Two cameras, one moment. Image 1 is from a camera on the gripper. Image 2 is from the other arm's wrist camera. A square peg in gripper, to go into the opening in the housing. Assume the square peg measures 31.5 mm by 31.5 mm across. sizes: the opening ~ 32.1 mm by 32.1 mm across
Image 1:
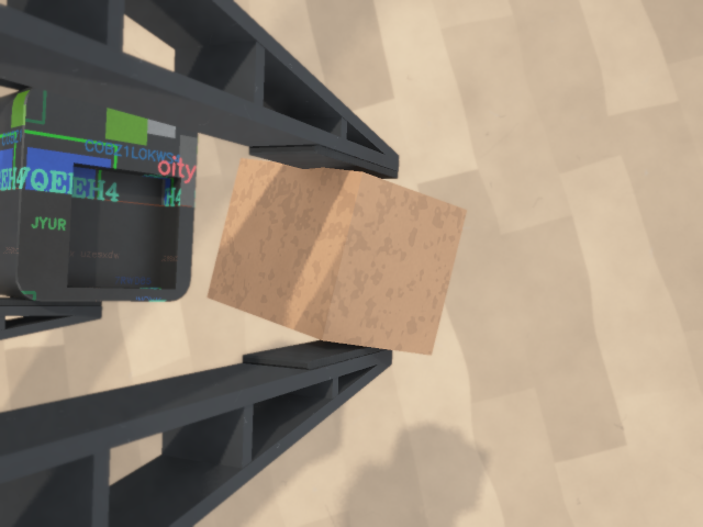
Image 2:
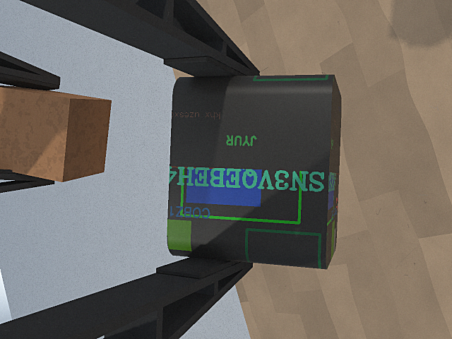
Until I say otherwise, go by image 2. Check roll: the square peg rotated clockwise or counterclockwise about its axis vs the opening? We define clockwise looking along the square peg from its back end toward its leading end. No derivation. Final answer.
clockwise
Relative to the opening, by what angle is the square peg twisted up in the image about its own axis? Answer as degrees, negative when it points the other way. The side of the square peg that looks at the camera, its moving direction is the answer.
-7
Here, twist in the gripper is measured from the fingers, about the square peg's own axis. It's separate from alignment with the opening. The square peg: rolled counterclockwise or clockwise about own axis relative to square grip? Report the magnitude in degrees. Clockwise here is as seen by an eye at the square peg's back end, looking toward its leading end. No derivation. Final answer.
9° clockwise
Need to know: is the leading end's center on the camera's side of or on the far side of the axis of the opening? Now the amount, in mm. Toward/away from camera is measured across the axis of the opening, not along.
10.7 mm to the far side
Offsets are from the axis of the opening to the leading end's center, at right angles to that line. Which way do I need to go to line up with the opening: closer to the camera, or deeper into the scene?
Closer to the camera.
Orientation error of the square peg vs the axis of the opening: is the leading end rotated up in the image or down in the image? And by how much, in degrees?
8° down
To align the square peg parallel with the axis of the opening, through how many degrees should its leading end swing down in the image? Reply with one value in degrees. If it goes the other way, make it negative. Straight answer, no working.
-8
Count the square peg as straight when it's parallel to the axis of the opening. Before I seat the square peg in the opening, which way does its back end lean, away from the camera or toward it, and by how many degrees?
Toward the camera, by 2 degrees.
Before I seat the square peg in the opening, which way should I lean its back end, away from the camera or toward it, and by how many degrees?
Away from the camera, by 2 degrees.
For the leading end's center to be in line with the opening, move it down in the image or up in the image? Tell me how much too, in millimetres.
1.7 mm down
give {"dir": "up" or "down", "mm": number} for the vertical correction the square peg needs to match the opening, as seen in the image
{"dir": "down", "mm": 1.7}
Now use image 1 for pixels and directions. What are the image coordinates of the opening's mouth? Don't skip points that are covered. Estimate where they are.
(127, 229)
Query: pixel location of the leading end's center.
(279, 241)
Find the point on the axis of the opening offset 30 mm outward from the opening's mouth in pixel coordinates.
(189, 228)
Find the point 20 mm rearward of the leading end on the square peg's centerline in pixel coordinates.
(334, 254)
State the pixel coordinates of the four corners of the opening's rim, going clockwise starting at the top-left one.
(73, 162), (181, 177), (175, 289), (67, 287)
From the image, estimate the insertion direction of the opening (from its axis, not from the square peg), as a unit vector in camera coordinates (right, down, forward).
[-0.71, -0.03, 0.71]
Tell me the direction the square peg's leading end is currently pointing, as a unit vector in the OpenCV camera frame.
[-0.67, -0.16, 0.73]
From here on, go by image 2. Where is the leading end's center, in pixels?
(88, 138)
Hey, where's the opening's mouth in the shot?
(202, 145)
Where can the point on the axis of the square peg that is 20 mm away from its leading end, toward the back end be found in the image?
(45, 130)
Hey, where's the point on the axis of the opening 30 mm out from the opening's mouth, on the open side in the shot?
(124, 143)
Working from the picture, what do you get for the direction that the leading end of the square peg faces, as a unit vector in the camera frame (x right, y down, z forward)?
[0.96, 0.18, -0.24]
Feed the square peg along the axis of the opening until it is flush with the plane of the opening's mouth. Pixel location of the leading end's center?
(211, 141)
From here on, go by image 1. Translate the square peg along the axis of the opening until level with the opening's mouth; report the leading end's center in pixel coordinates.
(161, 240)
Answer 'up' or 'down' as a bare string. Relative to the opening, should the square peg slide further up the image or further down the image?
up
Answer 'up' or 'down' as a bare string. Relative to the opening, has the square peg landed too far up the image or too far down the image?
down
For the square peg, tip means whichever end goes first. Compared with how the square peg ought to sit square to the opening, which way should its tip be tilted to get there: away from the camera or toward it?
Toward it
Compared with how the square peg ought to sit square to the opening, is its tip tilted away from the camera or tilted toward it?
Away from the camera
